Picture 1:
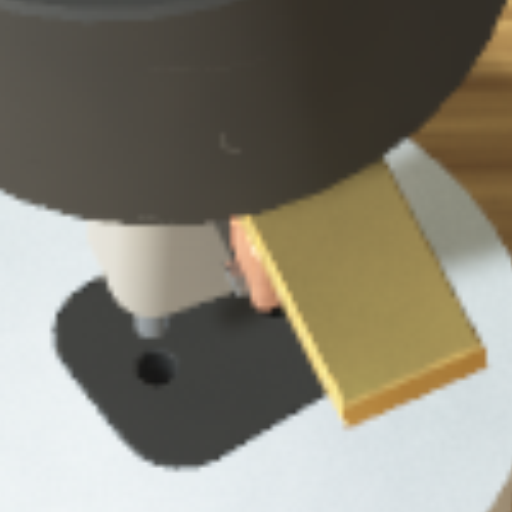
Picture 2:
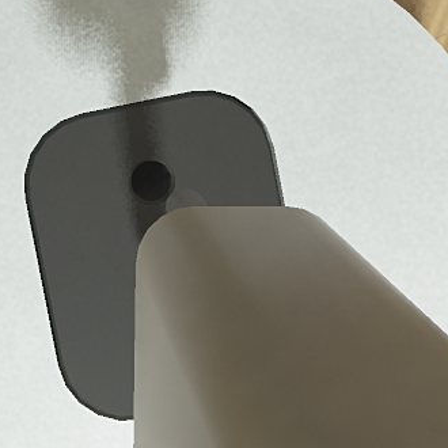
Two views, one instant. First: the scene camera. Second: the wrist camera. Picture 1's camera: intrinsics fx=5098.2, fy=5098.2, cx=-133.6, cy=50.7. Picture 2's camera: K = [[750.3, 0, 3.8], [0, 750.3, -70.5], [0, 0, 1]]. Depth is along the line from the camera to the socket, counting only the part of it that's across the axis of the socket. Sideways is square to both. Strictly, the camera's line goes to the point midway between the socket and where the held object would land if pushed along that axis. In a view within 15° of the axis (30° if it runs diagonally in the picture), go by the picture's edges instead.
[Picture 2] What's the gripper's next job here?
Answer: Twist the held component 12 degrees counterclockwise, as seen from its back end. Then slide it straight in.
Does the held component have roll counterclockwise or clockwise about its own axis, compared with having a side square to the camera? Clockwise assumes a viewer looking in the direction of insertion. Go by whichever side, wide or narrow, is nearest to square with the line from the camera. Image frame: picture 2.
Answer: Clockwise
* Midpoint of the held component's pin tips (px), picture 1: x=218, y=302
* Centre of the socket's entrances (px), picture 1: x=216, y=332
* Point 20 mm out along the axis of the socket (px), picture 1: x=221, y=254
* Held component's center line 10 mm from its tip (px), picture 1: x=221, y=263
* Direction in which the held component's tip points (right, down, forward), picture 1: [0.02, 0.55, 0.84]
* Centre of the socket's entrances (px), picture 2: x=166, y=256
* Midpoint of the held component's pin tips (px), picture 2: x=182, y=288
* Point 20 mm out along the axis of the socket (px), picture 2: x=214, y=350
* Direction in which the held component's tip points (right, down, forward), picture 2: [-0.02, -0.02, 1.00]
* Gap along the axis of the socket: 8 mm
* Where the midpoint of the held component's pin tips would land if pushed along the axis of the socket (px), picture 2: x=166, y=256
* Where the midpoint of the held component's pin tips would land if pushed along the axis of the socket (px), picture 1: x=216, y=332
